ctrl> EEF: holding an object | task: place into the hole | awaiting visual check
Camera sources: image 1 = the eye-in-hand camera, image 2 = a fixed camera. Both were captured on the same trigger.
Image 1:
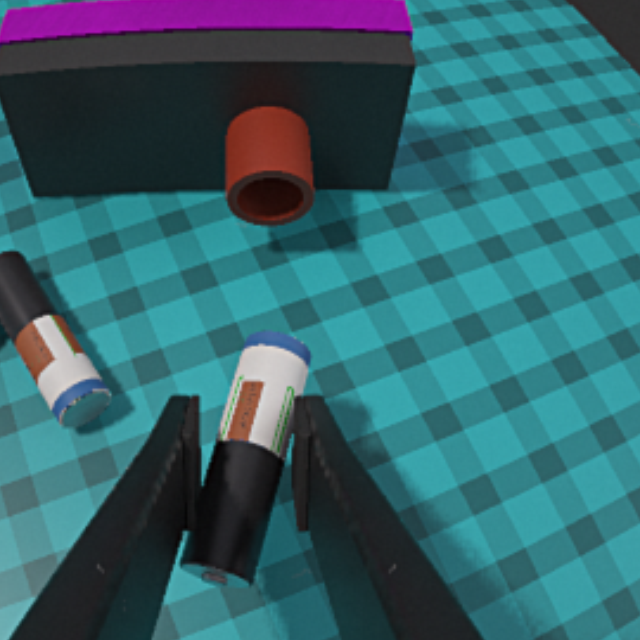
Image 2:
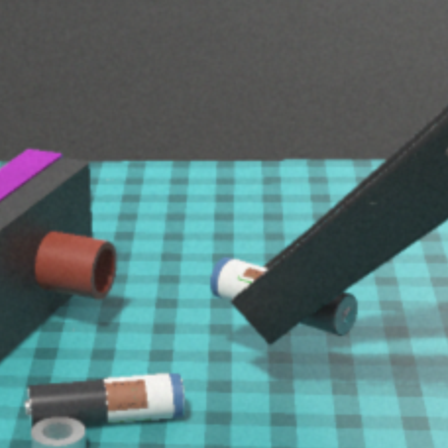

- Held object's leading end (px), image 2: [221, 277]
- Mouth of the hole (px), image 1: [270, 199]
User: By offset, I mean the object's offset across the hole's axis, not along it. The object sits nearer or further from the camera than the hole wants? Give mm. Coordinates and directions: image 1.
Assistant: Nearer, 5.6 mm.
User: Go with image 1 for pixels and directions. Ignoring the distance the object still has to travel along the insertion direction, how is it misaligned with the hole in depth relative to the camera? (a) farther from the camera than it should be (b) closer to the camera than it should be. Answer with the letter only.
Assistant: b
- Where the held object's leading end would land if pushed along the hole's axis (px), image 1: [271, 184]
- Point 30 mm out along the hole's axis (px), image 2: [180, 284]
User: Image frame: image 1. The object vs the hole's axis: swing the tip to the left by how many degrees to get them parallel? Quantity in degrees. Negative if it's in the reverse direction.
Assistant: 15.2
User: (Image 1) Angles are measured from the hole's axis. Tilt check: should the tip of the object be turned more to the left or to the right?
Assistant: left
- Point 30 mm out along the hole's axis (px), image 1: [274, 300]
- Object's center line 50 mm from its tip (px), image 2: [346, 315]
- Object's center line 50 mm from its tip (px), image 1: [215, 576]
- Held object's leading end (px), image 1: [278, 348]
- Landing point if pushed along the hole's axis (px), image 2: [103, 256]
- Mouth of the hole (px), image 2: [104, 270]
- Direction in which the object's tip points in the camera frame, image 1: [0.25, -0.87, 0.42]
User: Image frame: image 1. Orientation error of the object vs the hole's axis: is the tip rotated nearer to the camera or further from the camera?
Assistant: Further
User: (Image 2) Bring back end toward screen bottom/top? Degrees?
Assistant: Toward screen top, 5.9°
